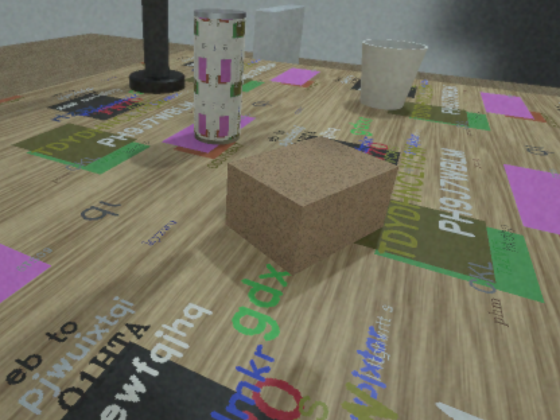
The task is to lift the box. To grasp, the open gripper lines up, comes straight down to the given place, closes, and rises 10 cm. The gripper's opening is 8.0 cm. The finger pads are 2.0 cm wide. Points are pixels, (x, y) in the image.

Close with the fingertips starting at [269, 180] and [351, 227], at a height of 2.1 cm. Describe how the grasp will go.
It's held firmly, and lifts cleanly.
